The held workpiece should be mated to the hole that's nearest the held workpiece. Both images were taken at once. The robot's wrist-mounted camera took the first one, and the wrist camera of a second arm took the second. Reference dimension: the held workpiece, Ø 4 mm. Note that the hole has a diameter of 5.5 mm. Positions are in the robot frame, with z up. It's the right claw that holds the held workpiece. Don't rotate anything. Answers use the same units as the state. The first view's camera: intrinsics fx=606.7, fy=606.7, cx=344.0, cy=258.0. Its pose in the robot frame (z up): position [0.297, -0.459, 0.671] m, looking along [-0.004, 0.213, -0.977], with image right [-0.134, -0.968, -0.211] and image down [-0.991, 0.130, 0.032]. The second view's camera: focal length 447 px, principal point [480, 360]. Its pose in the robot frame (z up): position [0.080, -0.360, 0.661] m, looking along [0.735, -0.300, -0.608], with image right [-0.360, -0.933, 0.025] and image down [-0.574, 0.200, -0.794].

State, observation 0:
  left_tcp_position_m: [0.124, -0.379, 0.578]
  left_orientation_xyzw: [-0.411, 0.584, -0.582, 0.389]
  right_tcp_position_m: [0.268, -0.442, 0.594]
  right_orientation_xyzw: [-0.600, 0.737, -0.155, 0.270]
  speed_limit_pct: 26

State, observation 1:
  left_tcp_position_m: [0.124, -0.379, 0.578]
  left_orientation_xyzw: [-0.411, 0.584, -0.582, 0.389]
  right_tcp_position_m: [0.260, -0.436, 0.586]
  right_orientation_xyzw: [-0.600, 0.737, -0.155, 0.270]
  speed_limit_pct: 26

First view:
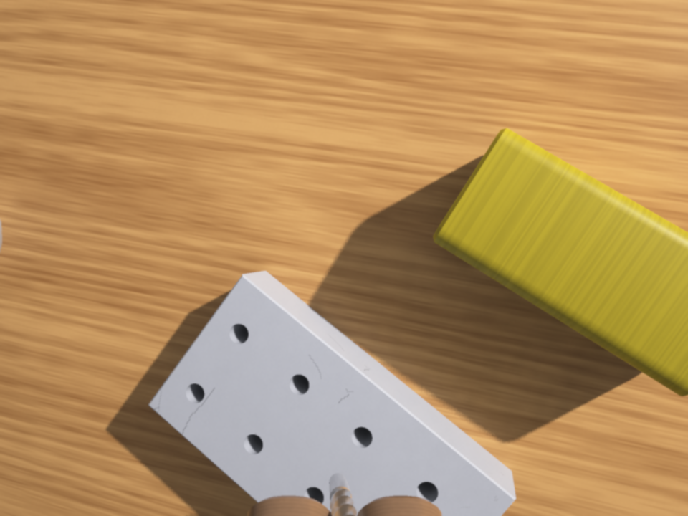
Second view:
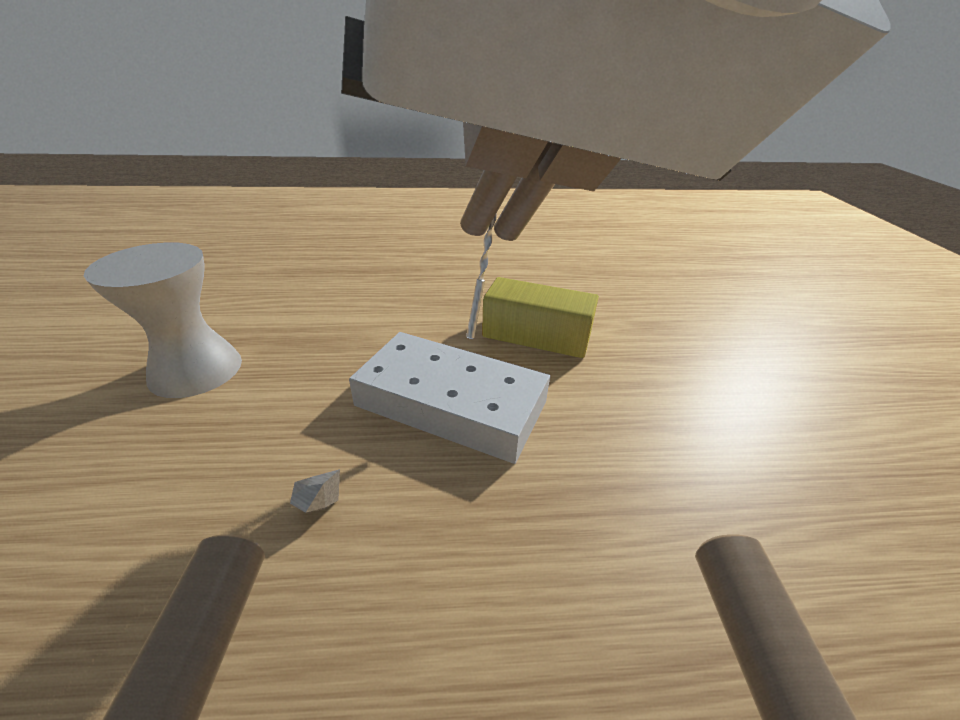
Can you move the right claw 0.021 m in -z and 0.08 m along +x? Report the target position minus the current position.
[0.080, 0.000, -0.021]
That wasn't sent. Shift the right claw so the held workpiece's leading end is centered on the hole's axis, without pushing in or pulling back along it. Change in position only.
[0.003, -0.002, 0.000]
